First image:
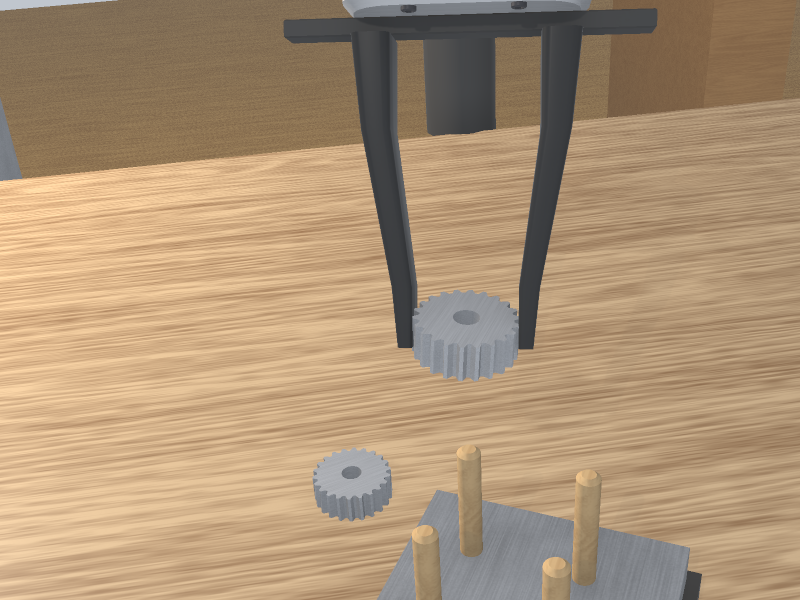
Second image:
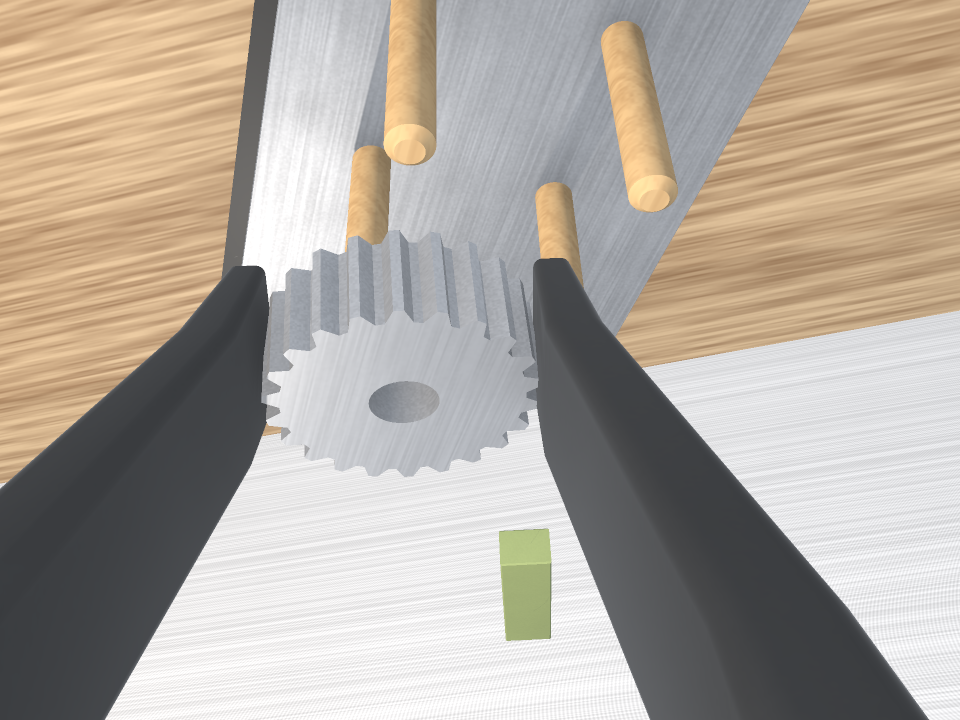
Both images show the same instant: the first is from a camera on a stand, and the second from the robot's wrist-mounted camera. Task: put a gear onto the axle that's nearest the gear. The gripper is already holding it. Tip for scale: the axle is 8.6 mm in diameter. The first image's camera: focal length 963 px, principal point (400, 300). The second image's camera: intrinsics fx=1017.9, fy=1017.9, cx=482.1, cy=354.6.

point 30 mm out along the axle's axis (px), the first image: (466, 379)

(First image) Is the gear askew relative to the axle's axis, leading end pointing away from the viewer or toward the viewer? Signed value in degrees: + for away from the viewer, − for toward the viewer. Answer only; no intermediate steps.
1
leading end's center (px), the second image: (399, 324)

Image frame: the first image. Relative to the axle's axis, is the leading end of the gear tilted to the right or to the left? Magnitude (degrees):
4° left

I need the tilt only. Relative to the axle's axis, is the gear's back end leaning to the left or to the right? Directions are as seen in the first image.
right
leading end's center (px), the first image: (464, 349)
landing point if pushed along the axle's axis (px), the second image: (405, 137)
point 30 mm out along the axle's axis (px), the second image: (406, 286)
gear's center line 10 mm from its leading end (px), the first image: (466, 325)
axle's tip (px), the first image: (468, 449)
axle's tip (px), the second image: (409, 151)

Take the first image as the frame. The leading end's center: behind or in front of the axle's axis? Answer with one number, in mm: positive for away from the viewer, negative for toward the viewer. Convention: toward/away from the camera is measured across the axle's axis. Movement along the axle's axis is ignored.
3.0
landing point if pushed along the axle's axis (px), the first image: (467, 443)
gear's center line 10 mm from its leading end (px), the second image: (403, 383)

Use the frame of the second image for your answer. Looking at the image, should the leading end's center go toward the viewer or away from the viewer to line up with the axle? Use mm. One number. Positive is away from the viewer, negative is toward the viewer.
2.9

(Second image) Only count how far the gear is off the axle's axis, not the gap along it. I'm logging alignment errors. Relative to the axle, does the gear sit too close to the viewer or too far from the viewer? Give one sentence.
It sits too close to the viewer.
